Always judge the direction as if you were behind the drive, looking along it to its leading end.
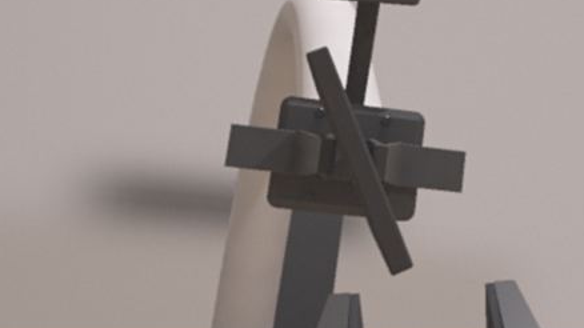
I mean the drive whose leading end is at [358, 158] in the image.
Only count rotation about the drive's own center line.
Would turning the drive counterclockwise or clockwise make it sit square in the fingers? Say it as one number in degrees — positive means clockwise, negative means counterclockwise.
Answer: -29
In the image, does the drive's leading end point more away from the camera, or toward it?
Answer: toward
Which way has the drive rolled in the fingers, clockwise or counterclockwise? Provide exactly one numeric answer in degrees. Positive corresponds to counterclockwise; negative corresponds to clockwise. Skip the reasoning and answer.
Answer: -29
